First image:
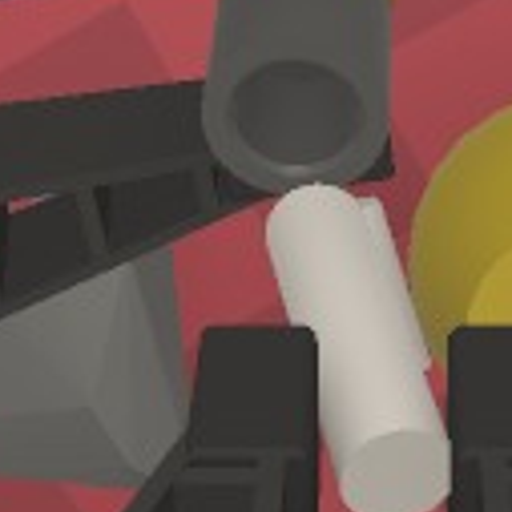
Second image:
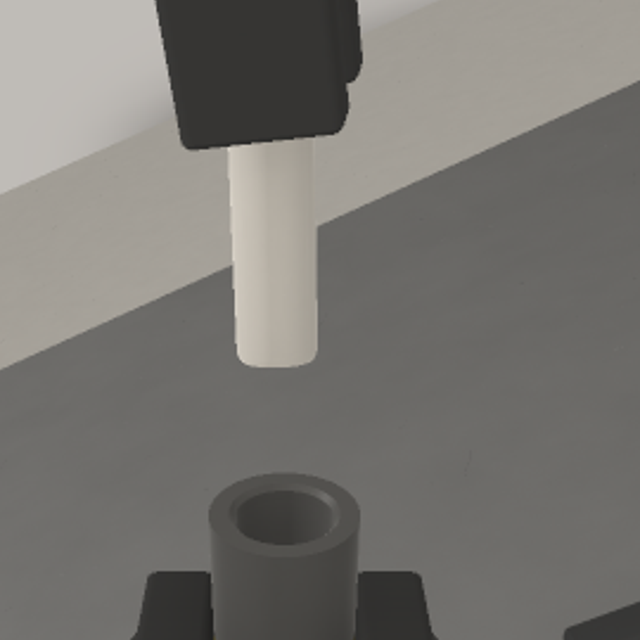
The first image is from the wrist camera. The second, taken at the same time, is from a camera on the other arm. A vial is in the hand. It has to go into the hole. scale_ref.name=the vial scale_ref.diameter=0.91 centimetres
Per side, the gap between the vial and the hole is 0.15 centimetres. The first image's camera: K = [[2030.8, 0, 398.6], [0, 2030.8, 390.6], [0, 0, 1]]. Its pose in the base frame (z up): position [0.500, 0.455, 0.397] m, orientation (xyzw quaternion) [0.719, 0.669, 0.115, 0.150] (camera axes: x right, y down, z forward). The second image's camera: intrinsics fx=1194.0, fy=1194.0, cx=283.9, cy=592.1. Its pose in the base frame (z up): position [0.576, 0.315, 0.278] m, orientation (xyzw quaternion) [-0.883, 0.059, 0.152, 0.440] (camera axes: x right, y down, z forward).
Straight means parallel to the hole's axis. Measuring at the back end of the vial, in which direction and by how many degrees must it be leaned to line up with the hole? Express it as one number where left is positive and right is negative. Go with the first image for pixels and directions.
+12°

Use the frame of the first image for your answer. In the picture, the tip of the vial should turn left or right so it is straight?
right

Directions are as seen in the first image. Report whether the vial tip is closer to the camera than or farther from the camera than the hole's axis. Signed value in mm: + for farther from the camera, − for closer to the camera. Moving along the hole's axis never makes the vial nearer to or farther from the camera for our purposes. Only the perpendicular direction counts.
-1

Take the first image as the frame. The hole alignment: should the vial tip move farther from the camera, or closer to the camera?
Farther

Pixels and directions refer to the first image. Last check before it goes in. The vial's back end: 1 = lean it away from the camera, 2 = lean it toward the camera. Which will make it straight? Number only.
1

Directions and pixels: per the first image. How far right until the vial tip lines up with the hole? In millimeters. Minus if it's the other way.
-2

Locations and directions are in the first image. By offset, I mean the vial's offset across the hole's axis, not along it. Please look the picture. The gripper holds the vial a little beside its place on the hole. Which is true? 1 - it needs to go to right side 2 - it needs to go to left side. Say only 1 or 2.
2
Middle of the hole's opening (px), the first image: (295, 118)
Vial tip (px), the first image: (313, 223)
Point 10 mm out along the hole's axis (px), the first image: (290, 176)
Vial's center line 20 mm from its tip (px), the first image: (356, 352)
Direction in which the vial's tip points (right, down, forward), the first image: [-0.21, -0.59, 0.78]
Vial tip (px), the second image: (277, 358)
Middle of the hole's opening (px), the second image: (284, 512)
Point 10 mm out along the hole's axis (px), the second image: (284, 440)
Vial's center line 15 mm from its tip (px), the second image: (273, 220)
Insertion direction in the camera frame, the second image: [0.00, 0.79, 0.61]
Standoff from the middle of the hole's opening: 19 mm
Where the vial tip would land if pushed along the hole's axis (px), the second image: (278, 501)
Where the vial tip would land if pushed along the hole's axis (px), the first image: (321, 109)

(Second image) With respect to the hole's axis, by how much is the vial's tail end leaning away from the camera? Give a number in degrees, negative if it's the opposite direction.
13
